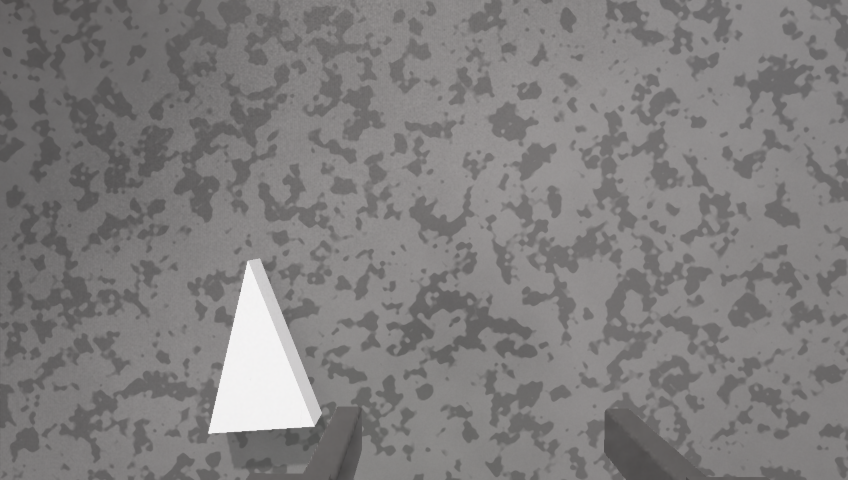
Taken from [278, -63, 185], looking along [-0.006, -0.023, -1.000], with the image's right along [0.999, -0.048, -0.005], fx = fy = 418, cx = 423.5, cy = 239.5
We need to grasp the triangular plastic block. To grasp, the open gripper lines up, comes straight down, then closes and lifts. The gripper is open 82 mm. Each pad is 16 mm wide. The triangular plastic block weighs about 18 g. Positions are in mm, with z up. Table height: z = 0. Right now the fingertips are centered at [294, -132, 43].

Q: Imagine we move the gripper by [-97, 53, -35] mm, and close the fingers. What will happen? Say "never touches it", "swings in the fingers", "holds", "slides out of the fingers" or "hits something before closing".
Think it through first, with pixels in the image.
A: Open fingertips: [141, 275] and [334, 276]
Their height above the table: 8 mm
Way in: clear.
The fingers overlap it by 4 mm from their tips.
Width at the pads: 7 mm
Once gripped, the pads press on it about 15° from head-on.
Weight: about 18 g
Center of mass: [262, 368], 39 mm horizontally from the middle of where it's gripped
The pads can hold that.
Answer: holds

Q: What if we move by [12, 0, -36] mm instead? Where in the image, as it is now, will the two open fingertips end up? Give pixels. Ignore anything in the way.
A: [403, 385] and [595, 387]
